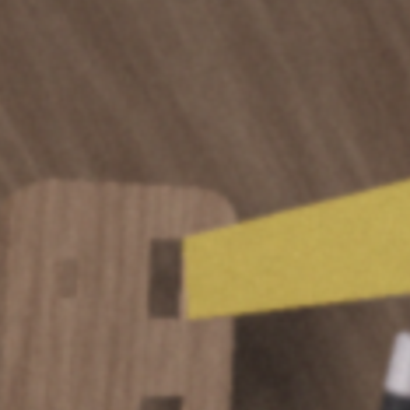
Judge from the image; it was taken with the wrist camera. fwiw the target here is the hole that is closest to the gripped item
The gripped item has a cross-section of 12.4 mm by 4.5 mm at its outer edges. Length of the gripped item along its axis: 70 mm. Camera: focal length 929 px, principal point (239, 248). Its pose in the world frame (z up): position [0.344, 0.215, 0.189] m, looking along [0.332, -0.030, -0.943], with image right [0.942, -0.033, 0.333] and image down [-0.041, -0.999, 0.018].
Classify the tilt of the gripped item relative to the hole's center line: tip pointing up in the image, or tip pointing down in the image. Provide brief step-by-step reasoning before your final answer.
Tip at (196, 278)
30 mm back along its center line: (323, 255)
If it were straight, that would be at (267, 290)
The difference has a component of 33.4 px up in the image
At about 7.95 px/mm, that's 33.4 / 7.95 = 4.2 mm
Its rear end leans asin(4.2 / 30) = 8° that way, so its tip points down in the image
Answer: Down
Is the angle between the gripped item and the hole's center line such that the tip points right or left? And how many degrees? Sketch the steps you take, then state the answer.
Tip at (196, 278)
30 mm back along its center line: (323, 255)
If it were straight, that would be at (267, 290)
The difference has a component of 60.7 px right
At about 7.34 px/mm, that's 60.7 / 7.34 = 8.3 mm
Its rear end leans asin(8.3 / 30) = 16° that way, so its tip points left
Answer: Left, 16 degrees
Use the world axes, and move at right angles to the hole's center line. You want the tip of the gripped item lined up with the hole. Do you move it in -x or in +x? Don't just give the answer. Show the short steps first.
Move right ≈ 2.3 mm, along [1.00, -0.03, 0.00]
Move down in the image ≈ 1.6 mm, along [-0.03, -1.00, 0.00]
x: 2.3 × 1.0 + 1.6 × -0.03 = 2.3 mm
Answer: +x
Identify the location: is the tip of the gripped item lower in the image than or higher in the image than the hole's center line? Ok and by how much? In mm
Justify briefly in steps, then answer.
Tip at (196, 278), hole at (167, 280)
Gap along the axis ≈ 25.6 mm
Pushed straight in, it lands at (155, 271)
Its miss has a component of 8.7 px up in the image
Scale that way ≈ 5.54 px/mm
Offset = 8.7 / 5.54 = 1.6 mm
Answer: Higher, 1.6 mm
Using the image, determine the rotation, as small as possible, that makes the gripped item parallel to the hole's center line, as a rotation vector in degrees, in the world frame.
[8, -16, 0]
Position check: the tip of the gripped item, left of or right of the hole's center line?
Left
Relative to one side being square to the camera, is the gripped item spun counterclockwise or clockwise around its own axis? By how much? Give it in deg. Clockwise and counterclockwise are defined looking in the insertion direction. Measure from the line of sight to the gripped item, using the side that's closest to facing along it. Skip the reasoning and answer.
Clockwise, 8 degrees
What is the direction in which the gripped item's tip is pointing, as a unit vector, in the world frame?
[-0.28, -0.13, -0.95]
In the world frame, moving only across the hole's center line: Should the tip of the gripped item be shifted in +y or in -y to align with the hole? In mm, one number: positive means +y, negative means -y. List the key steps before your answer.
Move right ≈ 2.3 mm, along [1.00, -0.03, 0.00]
Move down in the image ≈ 1.6 mm, along [-0.03, -1.00, 0.00]
y: 2.3 × -0.03 + 1.6 × -1.0 = -1.7 mm
Answer: -1.7
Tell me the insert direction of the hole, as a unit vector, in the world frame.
[0.00, 0.00, -1.00]
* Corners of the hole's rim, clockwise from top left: (152, 240), (186, 241), (182, 319), (149, 318)
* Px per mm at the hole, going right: 5.4
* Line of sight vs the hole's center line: 15 degrees
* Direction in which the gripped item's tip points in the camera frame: [-0.58, 0.13, 0.81]
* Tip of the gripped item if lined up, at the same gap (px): (211, 288)
